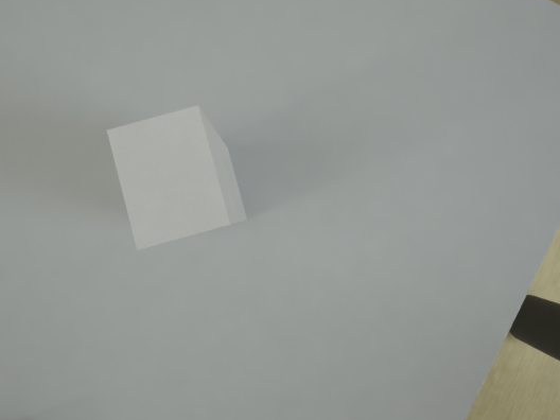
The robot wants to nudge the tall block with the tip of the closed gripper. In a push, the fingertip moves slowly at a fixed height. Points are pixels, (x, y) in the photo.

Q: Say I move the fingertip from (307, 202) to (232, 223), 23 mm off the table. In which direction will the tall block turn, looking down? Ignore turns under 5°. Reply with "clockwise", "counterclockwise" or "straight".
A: clockwise
